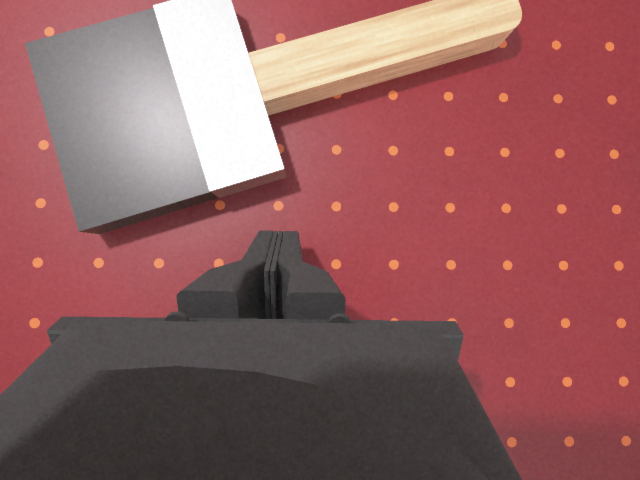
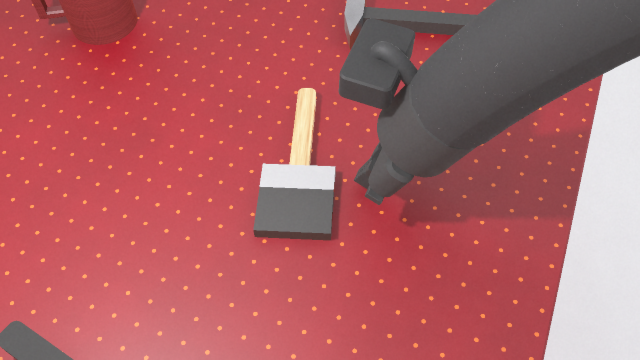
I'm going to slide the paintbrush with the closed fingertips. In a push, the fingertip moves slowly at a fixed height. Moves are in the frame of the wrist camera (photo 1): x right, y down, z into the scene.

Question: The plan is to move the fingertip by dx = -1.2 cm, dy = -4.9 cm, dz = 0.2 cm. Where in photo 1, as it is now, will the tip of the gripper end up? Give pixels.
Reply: (246, 120)

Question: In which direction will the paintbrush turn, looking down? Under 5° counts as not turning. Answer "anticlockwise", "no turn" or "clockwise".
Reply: no turn

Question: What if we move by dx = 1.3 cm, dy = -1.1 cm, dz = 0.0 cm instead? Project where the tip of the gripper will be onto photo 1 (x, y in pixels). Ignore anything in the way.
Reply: (316, 228)
